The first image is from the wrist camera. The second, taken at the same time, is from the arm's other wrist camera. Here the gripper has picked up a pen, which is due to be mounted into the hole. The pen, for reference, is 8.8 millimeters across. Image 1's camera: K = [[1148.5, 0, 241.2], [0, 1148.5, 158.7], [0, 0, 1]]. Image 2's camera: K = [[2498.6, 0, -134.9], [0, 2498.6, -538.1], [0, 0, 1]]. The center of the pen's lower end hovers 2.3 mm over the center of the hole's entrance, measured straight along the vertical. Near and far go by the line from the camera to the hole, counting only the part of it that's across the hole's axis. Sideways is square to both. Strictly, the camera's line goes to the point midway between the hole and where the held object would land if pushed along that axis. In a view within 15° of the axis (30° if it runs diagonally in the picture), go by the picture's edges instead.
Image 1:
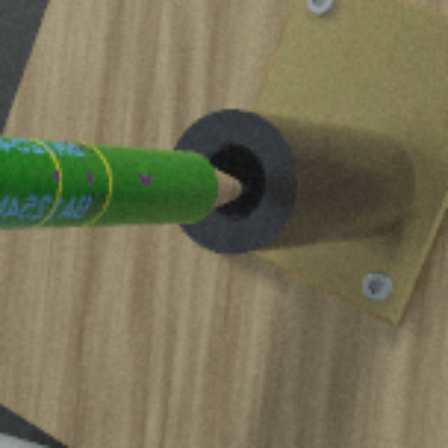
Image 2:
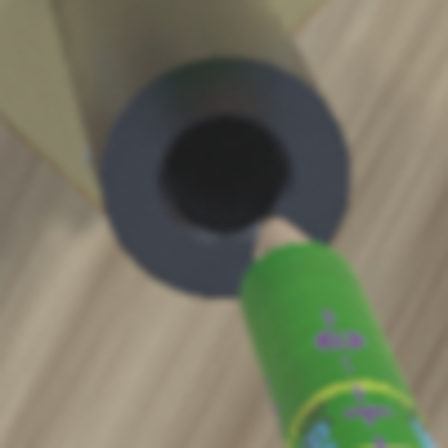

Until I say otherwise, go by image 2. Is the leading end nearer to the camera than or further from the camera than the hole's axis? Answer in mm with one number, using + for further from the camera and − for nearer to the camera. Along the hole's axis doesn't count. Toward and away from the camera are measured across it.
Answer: 3.1
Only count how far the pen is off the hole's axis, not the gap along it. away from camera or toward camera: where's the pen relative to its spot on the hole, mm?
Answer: away from camera, 3.1 mm
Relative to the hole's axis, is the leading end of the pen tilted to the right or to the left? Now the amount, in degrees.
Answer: Right, 1°
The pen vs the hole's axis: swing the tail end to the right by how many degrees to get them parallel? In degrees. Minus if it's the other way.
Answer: 1
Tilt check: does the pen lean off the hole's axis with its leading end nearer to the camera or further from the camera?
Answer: Further
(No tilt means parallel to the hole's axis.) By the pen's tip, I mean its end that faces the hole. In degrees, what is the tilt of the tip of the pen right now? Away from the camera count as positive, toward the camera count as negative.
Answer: +2°
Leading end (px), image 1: (246, 189)
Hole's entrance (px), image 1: (230, 181)
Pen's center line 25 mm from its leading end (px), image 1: (146, 186)
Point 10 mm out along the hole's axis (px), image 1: (195, 181)
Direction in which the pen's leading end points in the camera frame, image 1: [0.46, 0.03, 0.89]
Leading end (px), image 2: (268, 216)
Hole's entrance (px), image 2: (225, 178)
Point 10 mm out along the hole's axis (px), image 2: (246, 230)
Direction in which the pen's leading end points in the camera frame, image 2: [0.02, -0.07, 1.00]
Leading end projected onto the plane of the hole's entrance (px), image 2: (263, 205)
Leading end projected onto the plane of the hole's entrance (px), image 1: (253, 189)
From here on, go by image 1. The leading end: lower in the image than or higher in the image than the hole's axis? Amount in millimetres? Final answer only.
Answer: Lower, 1.0 mm
